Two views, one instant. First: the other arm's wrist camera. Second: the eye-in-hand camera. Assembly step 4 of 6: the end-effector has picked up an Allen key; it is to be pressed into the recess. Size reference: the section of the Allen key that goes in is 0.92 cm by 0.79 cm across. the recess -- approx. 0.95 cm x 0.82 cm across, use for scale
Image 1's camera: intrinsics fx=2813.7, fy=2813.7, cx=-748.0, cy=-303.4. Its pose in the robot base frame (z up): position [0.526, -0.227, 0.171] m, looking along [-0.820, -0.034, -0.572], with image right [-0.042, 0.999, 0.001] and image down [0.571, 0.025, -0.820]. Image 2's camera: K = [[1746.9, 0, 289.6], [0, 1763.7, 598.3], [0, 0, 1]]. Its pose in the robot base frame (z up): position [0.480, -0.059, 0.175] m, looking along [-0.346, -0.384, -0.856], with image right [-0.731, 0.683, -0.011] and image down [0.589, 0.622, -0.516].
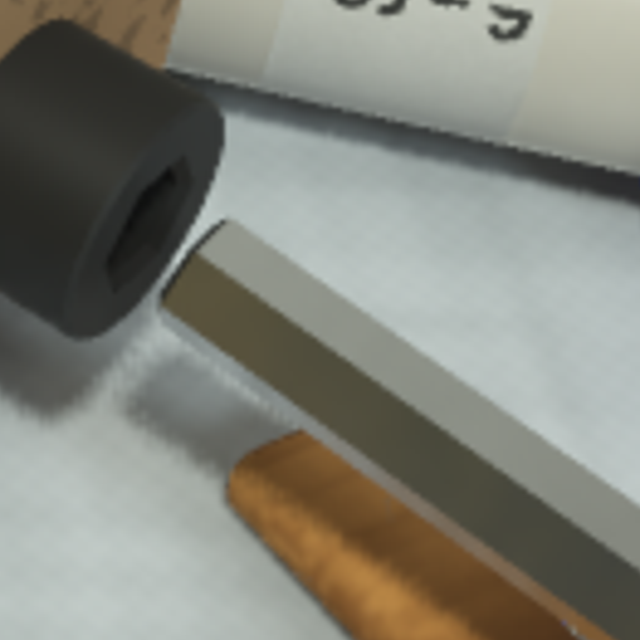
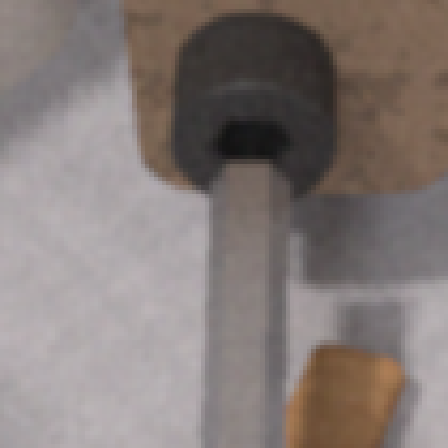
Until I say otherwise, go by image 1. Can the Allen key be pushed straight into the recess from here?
Not yet. Swing the Allen key's rear end 5° toward the top of the picture and 5° toward the viewer, pivoting on its tip. Shift the Allen key 1.1 mm toward the top of the picture and 0.9 mm toward the viewer. Then guide it straight in.
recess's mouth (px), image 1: [149, 224]
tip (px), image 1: [189, 266]
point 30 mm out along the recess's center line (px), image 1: [566, 475]
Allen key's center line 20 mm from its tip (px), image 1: [451, 456]
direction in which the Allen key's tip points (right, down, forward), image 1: [-0.68, -0.51, 0.52]
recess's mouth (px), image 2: [252, 150]
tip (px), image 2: [250, 181]
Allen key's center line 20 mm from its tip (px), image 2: [246, 331]
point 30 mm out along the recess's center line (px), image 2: [243, 357]
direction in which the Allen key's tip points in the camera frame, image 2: [0.02, -0.91, 0.41]
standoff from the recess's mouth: 3.5 mm
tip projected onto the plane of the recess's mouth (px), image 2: [251, 159]
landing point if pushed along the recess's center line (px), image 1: [145, 239]
